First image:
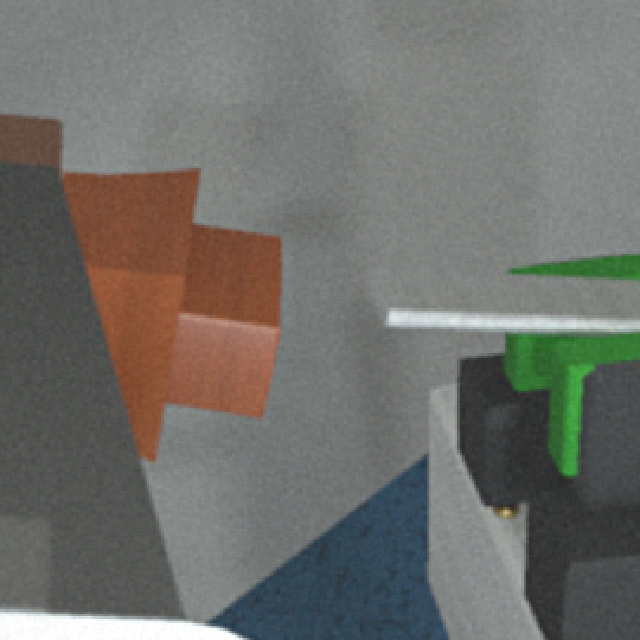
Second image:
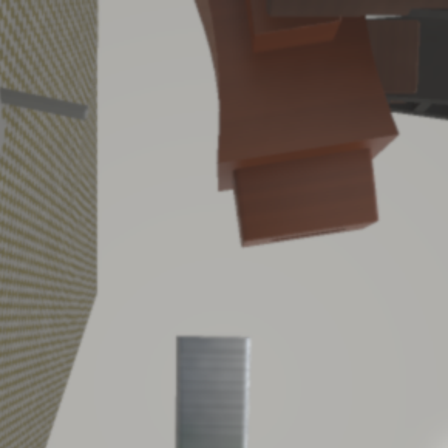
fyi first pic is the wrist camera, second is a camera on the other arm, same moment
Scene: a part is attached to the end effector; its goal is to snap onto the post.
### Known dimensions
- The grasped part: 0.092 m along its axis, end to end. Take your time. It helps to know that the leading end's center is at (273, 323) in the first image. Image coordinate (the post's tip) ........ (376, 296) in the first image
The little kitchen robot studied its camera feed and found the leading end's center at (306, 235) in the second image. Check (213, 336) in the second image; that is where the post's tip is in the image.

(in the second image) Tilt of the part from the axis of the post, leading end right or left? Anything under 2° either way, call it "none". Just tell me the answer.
Right
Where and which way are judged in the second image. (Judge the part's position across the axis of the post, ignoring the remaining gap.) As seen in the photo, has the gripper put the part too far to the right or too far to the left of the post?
It has put it too far to the right.
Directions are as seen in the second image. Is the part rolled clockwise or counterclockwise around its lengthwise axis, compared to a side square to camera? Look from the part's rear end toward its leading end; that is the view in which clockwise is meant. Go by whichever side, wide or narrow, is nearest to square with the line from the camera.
Counterclockwise
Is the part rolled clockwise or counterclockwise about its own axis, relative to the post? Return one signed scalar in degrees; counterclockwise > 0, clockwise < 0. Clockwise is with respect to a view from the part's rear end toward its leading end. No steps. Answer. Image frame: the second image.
-1
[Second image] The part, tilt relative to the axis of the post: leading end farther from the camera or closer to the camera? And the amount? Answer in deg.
1° closer
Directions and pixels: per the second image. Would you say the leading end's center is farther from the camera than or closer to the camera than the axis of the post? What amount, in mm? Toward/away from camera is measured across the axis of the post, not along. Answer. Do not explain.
6.5 mm farther
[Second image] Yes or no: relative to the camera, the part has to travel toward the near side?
Yes
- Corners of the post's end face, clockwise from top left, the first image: (368, 263), (389, 311), (385, 331), (364, 282)
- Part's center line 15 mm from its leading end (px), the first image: (162, 306)
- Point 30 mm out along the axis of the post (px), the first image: (177, 287)
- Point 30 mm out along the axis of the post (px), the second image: (216, 168)
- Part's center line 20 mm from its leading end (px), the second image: (292, 126)
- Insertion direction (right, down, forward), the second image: [-0.02, 0.98, 0.17]
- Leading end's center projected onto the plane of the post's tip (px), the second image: (302, 335)
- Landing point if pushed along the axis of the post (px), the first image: (412, 329)
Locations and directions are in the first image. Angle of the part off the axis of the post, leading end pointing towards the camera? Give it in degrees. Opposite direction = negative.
8
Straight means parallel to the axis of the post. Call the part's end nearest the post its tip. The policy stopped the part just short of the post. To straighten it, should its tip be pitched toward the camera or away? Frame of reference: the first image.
Its tip should be pitched away from the camera.
